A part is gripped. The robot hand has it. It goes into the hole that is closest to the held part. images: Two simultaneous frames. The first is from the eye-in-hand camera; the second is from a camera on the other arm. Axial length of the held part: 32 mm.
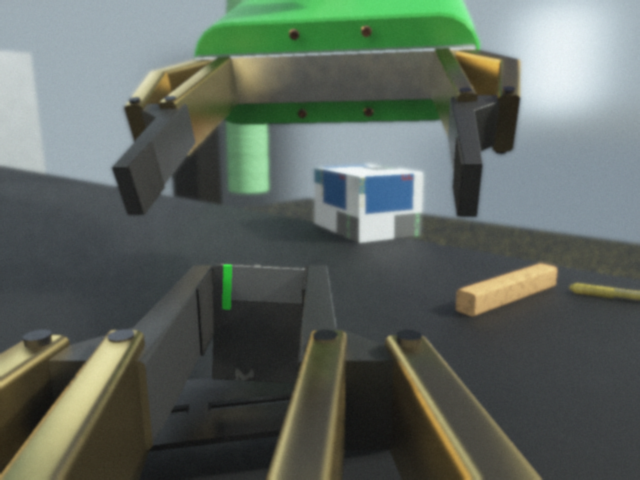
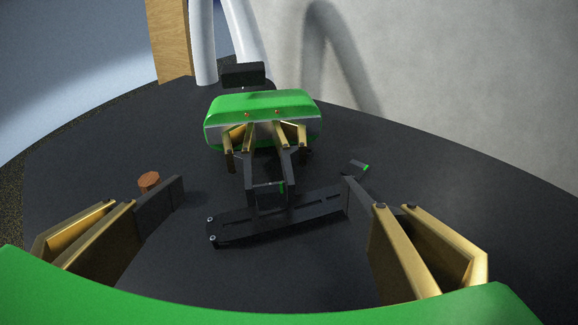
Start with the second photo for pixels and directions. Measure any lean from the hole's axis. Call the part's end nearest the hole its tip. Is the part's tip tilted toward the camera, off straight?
No.

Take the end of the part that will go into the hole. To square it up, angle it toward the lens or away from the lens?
Toward the lens

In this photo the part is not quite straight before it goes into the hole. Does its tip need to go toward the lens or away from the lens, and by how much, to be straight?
Toward the lens, 7°

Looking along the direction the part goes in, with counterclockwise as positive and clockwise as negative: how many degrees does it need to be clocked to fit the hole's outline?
11°

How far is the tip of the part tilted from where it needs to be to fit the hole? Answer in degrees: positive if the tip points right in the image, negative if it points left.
+3°

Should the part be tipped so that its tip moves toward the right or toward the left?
Its tip should move toward the left.
